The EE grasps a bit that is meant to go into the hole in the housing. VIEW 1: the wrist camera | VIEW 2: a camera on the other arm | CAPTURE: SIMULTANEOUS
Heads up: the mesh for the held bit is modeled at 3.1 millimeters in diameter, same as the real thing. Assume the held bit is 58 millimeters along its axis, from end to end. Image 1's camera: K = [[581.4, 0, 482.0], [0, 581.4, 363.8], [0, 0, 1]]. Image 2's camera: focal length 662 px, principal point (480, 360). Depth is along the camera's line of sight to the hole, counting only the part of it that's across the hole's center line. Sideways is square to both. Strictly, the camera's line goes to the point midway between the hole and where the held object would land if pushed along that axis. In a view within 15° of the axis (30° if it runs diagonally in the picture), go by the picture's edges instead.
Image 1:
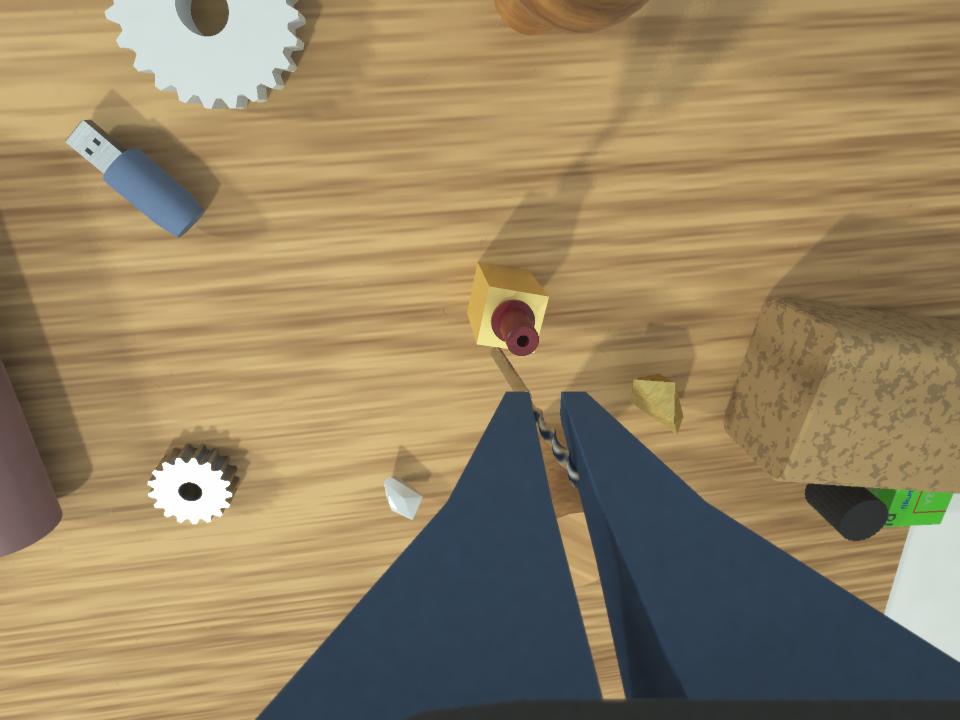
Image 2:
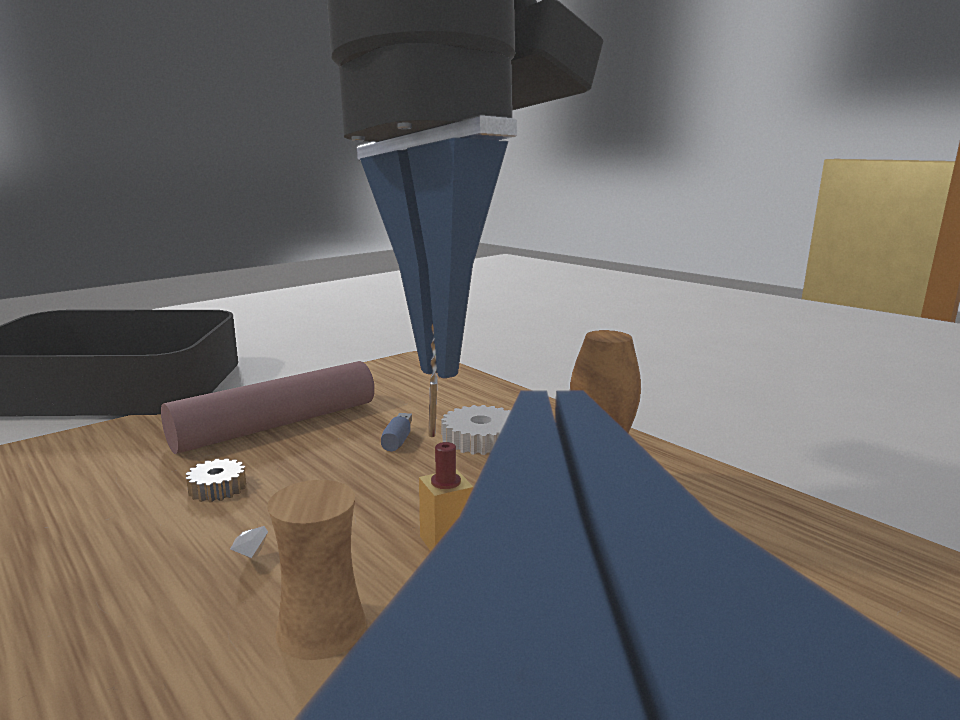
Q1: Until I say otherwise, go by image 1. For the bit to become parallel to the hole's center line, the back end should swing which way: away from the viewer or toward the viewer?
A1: toward

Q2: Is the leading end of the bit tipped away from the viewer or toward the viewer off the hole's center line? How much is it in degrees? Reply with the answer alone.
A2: toward, 5°

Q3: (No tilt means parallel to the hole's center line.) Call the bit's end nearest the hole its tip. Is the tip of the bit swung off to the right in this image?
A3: No.
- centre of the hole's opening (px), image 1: (523, 341)
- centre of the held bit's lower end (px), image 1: (495, 351)
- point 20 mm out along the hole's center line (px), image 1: (538, 371)
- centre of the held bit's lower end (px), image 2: (432, 435)
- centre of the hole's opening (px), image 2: (445, 446)
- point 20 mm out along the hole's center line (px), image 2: (445, 401)
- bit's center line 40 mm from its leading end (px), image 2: (434, 350)
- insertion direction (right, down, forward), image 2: [-0.01, 0.95, 0.31]
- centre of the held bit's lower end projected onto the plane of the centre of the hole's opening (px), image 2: (432, 440)
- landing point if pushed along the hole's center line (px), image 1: (494, 348)
